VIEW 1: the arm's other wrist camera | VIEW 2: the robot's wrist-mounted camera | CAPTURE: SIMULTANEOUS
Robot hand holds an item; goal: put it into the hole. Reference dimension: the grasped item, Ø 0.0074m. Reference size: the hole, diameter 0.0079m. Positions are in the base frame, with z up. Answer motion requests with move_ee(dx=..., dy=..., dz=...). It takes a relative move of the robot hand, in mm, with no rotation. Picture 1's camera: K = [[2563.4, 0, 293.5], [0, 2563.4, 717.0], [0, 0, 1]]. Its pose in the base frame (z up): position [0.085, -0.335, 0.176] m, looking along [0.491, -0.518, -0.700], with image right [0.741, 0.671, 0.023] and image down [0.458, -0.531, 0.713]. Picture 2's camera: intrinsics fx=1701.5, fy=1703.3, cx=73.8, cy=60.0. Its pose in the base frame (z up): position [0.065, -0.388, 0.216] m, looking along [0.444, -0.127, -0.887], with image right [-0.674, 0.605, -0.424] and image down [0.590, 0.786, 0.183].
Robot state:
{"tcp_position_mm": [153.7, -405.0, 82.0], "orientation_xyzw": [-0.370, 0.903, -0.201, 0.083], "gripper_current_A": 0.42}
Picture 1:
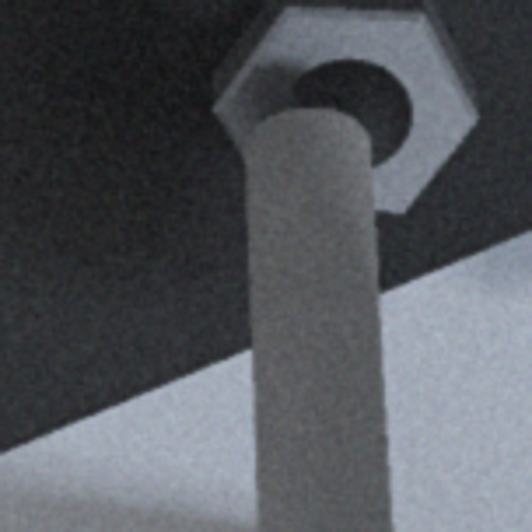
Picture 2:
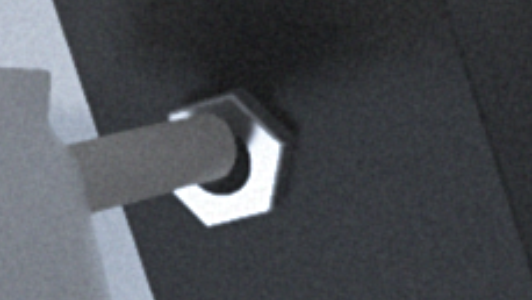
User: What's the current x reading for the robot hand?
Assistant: 153.7

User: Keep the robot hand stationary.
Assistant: move_ee(dx=0.0, dy=0.0, dz=0.0)

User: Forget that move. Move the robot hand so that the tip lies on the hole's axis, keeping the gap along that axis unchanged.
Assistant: move_ee(dx=1.5, dy=1.9, dz=0.0)
